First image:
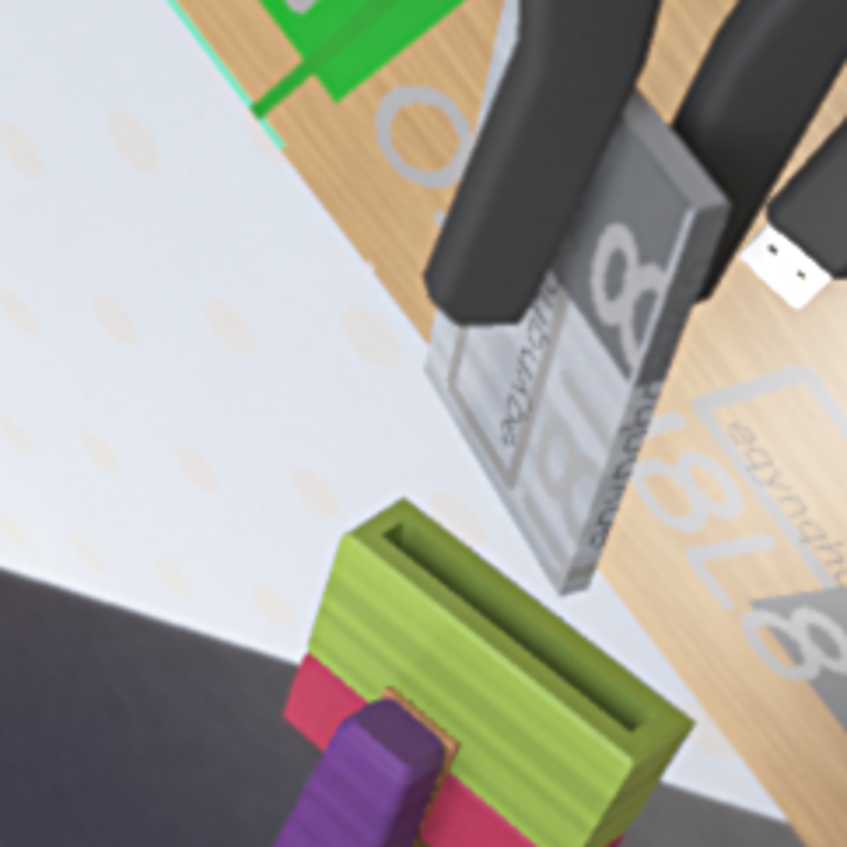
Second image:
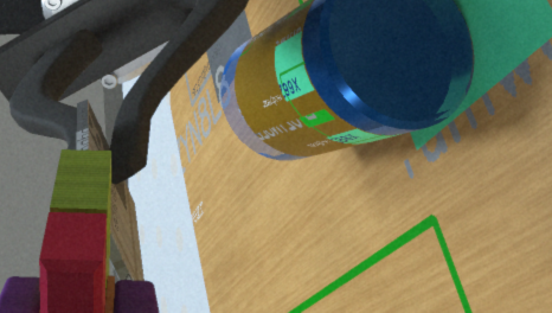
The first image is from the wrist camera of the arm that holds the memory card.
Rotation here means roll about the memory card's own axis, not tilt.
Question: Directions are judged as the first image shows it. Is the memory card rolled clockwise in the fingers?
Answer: No

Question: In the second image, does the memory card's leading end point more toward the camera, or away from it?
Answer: Toward
